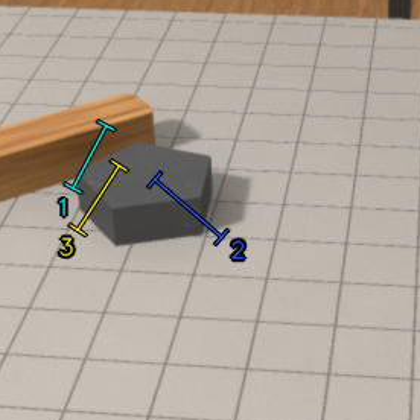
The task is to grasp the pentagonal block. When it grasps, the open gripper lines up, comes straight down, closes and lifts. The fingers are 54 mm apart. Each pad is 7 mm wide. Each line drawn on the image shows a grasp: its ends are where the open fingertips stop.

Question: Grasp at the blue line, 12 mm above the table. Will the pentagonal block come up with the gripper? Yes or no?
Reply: No
